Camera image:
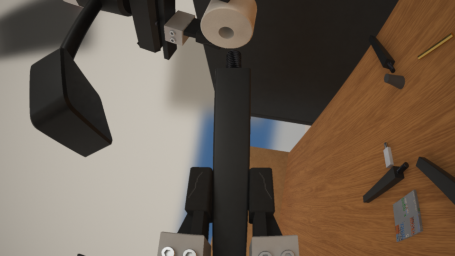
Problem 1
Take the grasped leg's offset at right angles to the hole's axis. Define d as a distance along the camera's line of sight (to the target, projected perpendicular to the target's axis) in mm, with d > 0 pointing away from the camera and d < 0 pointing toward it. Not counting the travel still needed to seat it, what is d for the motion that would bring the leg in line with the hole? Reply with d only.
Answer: -8
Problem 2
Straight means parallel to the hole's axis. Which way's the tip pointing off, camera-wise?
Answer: Away from the camera.
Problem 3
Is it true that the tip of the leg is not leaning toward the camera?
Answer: Yes
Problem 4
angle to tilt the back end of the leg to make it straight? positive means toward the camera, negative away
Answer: -2°
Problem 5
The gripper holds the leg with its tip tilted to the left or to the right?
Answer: The tip is tilted to the left.
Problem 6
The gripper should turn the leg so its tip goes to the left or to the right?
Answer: So the tip goes to the right.
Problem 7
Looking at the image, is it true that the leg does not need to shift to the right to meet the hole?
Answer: Yes
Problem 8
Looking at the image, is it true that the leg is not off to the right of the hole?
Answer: No
